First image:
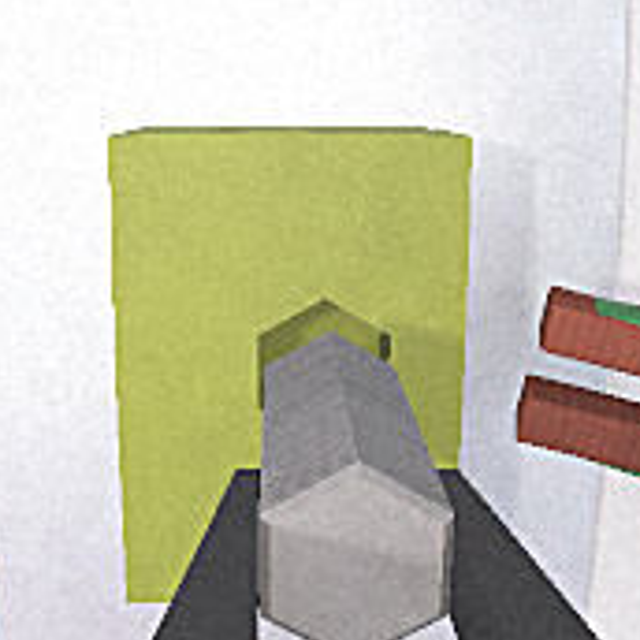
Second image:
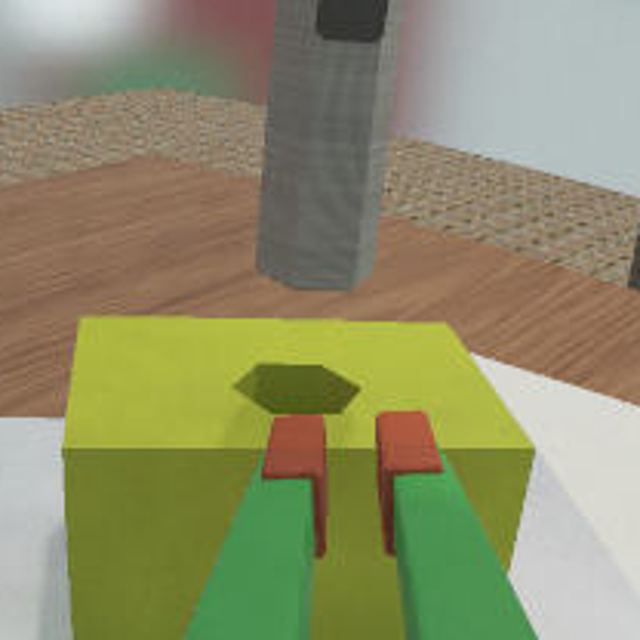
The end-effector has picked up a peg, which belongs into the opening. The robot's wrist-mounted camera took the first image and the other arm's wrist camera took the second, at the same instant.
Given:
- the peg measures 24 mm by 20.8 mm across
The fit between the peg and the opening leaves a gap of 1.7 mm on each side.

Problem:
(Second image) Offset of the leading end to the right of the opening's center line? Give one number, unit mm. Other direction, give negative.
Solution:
1
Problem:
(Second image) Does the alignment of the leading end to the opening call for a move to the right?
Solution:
No
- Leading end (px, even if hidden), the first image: [329, 401]
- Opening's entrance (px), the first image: [324, 372]
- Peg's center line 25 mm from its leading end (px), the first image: [336, 448]
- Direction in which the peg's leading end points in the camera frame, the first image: [0.00, -0.34, 0.94]
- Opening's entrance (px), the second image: [297, 387]
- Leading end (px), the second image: [314, 275]
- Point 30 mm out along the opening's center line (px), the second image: [309, 250]
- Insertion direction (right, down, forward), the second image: [-0.10, 0.88, 0.47]
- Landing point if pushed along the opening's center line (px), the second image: [303, 387]
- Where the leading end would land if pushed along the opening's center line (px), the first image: [323, 364]
